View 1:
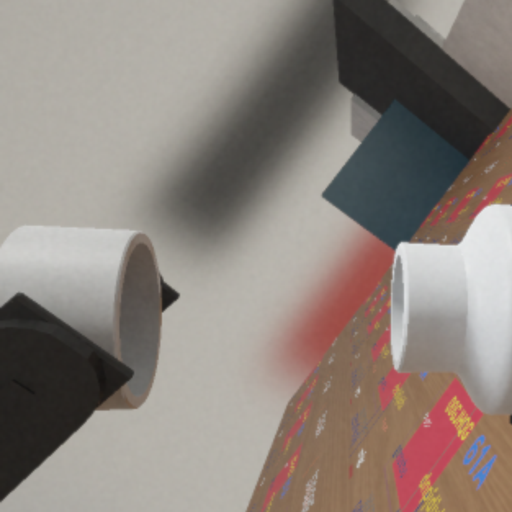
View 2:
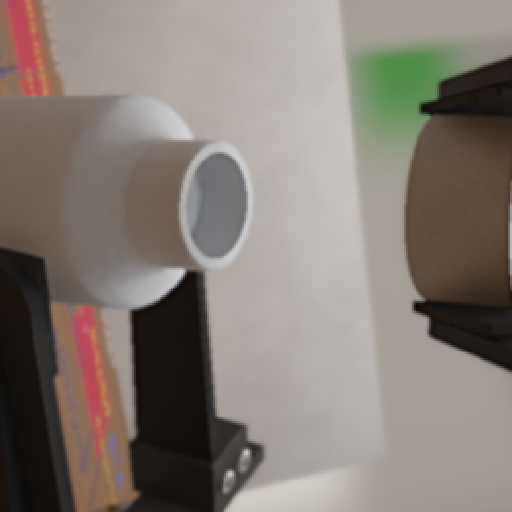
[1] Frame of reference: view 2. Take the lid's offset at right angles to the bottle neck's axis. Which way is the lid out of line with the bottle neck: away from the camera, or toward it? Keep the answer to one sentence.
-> It is out of line toward the camera.
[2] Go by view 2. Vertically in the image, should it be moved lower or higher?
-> Lower
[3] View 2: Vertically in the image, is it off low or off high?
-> High
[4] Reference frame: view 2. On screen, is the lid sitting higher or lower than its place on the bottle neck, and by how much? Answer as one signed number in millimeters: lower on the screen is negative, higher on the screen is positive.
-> +1.2 mm
